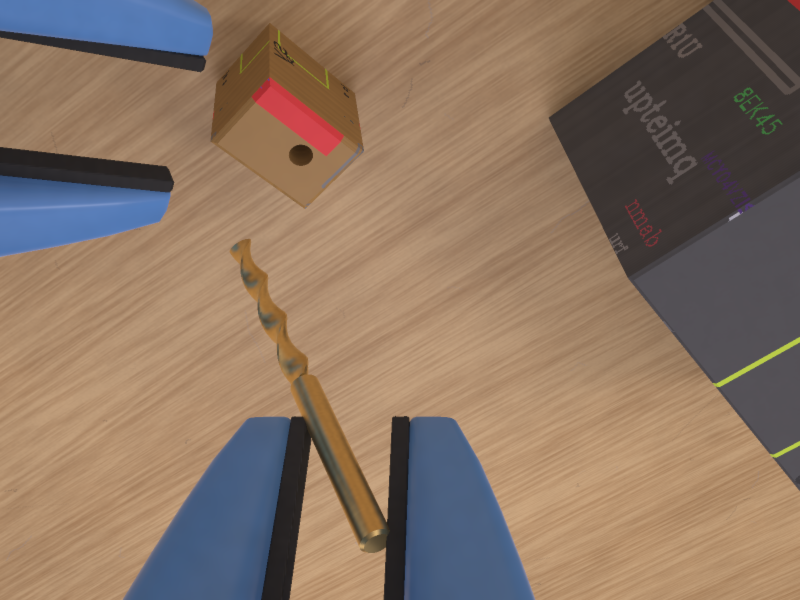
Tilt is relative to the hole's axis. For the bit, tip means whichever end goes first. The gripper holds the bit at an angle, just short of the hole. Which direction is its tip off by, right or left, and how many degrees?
Left, 16 degrees
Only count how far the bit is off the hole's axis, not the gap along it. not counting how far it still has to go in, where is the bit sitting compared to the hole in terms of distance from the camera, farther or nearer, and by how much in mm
farther, 5.4 mm
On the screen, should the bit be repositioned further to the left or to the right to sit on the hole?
It should be repositioned further to the right.
